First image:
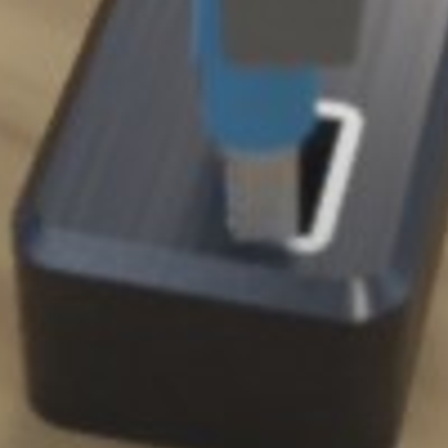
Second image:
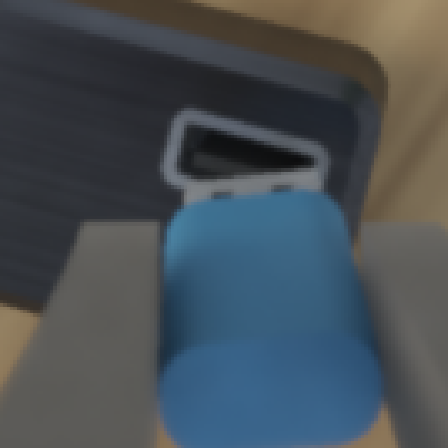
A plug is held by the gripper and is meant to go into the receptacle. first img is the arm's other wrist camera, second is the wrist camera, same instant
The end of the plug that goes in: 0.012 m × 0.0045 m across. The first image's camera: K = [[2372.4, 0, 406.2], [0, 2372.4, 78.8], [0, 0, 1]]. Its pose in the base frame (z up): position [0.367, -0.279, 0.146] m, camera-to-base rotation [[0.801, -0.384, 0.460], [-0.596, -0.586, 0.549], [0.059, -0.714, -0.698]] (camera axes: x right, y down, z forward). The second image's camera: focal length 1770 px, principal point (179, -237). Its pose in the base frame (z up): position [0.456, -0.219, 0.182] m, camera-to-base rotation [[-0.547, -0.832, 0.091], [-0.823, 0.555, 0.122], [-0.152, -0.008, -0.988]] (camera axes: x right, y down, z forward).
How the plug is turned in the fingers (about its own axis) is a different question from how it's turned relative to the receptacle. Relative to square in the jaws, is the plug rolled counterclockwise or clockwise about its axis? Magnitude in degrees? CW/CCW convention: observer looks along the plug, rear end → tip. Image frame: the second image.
Counterclockwise, 6°

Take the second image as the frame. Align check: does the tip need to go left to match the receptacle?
Yes

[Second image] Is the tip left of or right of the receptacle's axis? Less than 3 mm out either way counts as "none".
none

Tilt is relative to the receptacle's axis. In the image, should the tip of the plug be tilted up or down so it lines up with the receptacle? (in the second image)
down

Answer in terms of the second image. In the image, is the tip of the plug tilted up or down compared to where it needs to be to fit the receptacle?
up

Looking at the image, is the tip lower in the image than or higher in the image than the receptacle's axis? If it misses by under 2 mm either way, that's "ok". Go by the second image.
Lower

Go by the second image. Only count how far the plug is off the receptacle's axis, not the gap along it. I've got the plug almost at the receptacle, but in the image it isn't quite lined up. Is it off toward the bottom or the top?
bottom

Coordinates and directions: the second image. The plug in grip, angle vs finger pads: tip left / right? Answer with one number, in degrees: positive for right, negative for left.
1

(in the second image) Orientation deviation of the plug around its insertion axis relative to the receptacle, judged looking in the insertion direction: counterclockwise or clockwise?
counterclockwise

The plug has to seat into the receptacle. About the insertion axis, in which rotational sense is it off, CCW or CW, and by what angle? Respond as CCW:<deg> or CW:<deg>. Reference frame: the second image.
CCW:20

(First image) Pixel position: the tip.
(256, 171)

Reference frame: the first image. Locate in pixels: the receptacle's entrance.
(296, 171)

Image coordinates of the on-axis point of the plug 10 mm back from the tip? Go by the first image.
(254, 85)

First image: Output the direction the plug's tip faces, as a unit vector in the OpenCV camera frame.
[-0.04, 0.61, 0.79]

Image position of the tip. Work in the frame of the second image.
(253, 199)

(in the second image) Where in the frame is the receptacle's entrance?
(245, 164)

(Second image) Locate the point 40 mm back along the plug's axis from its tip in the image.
(267, 356)

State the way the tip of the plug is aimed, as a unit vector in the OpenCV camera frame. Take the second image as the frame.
[0.02, -0.02, 1.00]

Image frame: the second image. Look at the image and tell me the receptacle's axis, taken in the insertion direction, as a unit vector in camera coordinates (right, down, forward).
[0.15, 0.01, 0.99]

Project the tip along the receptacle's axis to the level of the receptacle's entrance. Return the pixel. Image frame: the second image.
(254, 197)

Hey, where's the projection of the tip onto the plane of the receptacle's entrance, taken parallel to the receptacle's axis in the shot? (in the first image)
(255, 180)

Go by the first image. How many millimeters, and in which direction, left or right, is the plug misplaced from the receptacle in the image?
3 mm, left

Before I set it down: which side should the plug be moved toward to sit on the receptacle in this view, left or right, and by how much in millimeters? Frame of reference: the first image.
Right, 3 millimeters

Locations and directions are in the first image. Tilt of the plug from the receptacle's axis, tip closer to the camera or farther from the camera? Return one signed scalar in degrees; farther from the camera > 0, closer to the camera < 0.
8

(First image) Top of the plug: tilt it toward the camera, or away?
Away
